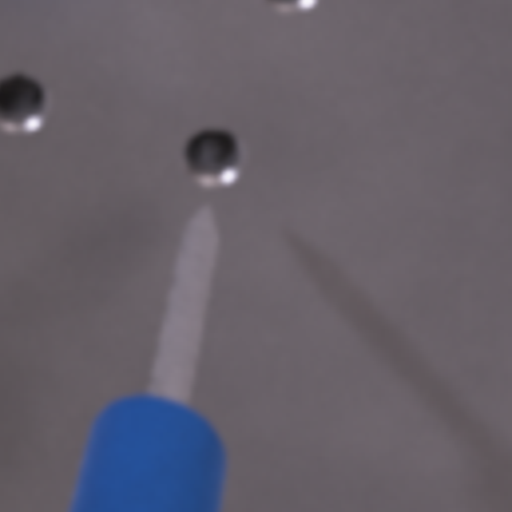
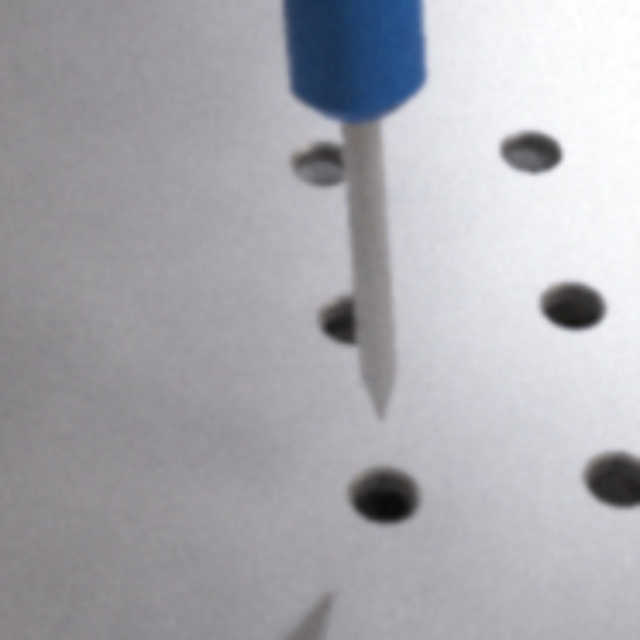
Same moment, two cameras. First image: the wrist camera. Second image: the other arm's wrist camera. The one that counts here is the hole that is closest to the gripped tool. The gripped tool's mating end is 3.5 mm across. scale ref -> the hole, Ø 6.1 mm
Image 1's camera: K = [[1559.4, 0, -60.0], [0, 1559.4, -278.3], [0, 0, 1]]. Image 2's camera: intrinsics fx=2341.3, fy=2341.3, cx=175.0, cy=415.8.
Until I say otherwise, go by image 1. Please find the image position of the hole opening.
(213, 156)
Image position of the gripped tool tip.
(206, 205)
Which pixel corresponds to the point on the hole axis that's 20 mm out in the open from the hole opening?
(247, 276)
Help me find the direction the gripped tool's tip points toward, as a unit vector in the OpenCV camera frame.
[0.27, -0.31, 0.91]
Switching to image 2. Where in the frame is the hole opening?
(384, 495)
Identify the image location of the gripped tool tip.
(381, 419)
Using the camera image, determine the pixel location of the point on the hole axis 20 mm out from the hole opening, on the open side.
(400, 355)
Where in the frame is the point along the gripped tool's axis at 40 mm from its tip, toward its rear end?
(354, 25)
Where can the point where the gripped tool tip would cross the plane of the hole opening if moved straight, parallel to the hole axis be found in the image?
(375, 478)
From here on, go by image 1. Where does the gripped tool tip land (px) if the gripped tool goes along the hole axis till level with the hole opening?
(193, 156)
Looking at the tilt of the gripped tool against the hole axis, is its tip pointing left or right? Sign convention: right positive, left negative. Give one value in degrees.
16
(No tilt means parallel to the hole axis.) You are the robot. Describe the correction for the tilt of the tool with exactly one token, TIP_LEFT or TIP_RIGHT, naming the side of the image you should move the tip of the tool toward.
TIP_LEFT
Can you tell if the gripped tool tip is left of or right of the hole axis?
Left
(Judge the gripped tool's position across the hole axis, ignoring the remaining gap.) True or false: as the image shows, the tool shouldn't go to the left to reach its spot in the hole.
True
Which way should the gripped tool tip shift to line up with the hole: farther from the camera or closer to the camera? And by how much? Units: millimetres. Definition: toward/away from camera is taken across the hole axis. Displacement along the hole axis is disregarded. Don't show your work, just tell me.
Farther, 1 mm
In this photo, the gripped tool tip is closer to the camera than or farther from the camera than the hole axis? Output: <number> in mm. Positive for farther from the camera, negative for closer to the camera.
-1
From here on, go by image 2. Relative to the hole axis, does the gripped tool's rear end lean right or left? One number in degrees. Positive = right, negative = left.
-8
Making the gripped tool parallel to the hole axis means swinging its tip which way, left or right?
Left
